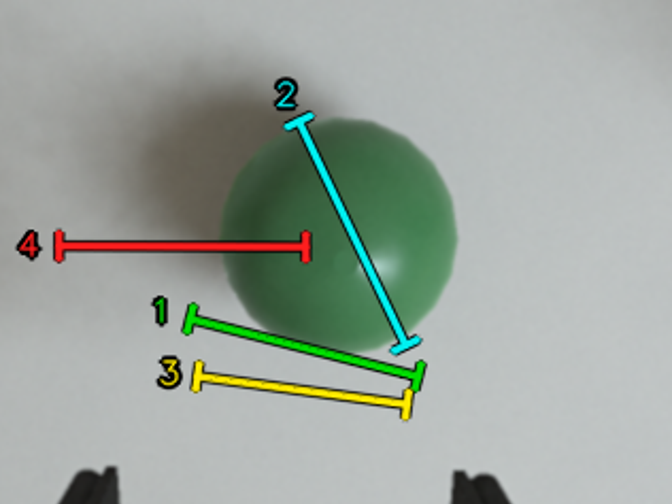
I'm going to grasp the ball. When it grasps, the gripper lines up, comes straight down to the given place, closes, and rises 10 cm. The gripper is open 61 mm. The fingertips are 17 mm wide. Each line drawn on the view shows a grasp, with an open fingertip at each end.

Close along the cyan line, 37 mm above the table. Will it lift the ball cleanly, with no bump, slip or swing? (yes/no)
yes
